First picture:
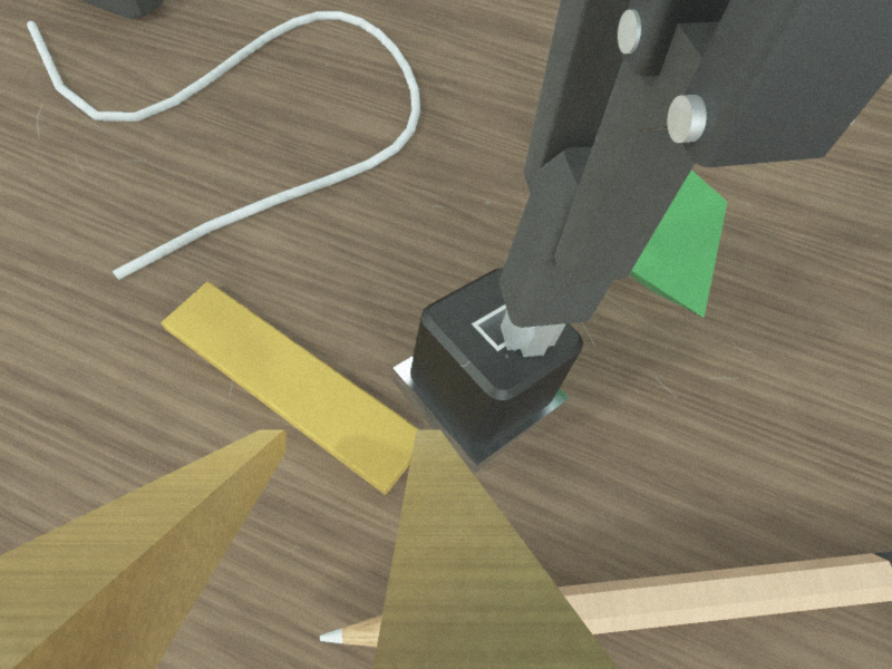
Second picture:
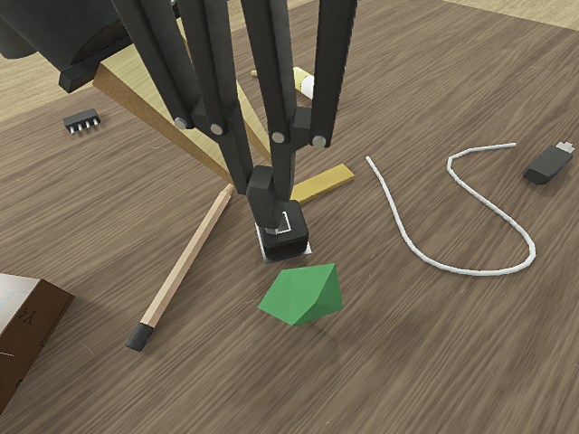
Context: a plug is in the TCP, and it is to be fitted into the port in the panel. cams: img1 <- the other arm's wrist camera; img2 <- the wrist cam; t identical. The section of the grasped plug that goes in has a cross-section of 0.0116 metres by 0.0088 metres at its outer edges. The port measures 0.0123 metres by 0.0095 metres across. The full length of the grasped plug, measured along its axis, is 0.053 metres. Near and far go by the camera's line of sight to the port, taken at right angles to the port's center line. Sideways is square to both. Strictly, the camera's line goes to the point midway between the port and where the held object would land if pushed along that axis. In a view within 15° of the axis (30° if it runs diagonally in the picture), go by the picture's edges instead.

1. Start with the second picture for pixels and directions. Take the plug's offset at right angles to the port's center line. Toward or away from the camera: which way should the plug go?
Away from the camera
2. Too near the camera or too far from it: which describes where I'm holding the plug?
Too near the camera.
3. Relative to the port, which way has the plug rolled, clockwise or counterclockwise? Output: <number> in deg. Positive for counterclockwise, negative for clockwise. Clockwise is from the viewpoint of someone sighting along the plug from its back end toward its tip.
-27.6
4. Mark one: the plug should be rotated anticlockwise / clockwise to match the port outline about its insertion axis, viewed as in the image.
anticlockwise
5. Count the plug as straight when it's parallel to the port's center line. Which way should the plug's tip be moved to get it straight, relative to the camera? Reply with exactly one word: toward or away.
away
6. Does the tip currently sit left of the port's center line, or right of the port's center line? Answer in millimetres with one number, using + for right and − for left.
-5.4
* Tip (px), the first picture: x=526, y=336
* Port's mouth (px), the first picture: x=506, y=324
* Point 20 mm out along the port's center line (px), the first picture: x=527, y=268
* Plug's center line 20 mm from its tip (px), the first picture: x=550, y=285
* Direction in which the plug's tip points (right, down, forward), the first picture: [-0.14, 0.54, 0.83]
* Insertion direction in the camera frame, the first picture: [-0.15, 0.59, 0.79]
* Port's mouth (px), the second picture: x=281, y=222
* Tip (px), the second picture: x=273, y=226
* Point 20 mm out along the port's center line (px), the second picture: x=280, y=207
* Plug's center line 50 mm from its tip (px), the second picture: x=262, y=180
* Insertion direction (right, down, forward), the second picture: [0.01, 0.45, 0.89]
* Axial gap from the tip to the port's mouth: 0.5 mm
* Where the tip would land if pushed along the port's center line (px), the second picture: x=273, y=226
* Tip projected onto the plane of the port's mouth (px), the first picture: x=526, y=337
